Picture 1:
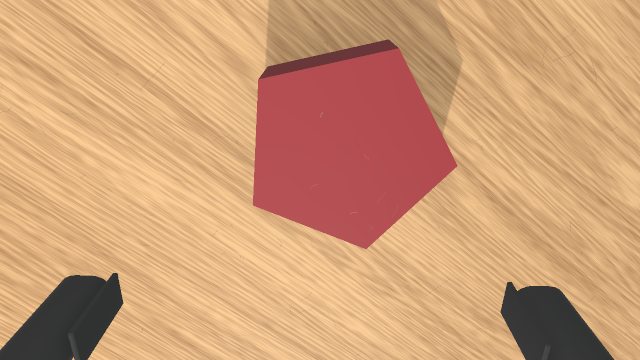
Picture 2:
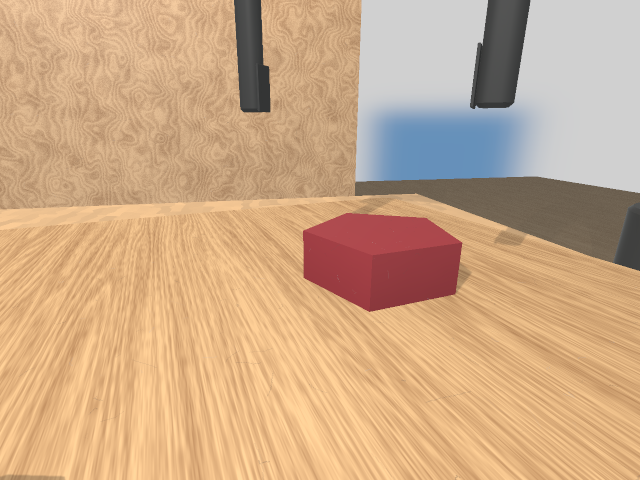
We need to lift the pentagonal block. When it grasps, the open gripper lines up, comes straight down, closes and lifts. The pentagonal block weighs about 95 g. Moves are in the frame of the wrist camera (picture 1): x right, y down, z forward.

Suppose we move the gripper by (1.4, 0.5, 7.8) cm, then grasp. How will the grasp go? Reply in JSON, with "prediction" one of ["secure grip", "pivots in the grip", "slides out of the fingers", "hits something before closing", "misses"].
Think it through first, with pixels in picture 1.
Open fingertips: (235, 256) and (462, 261)
Their height above the table: 1.5 cm
Way in: clear.
Between the pads: nothing. They close 0.7 cm to the side of it.
Answer: {"prediction": "misses"}

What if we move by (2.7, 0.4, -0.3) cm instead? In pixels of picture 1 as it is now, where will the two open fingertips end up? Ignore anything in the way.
(225, 306) and (617, 315)

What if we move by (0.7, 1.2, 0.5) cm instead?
(154, 327) and (519, 335)

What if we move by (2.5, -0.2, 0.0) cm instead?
(218, 281) and (601, 290)

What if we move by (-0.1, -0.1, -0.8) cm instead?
(103, 291) and (513, 300)

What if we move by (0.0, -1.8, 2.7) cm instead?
(158, 211) and (468, 218)

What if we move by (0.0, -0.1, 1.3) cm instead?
(141, 275) and (484, 283)
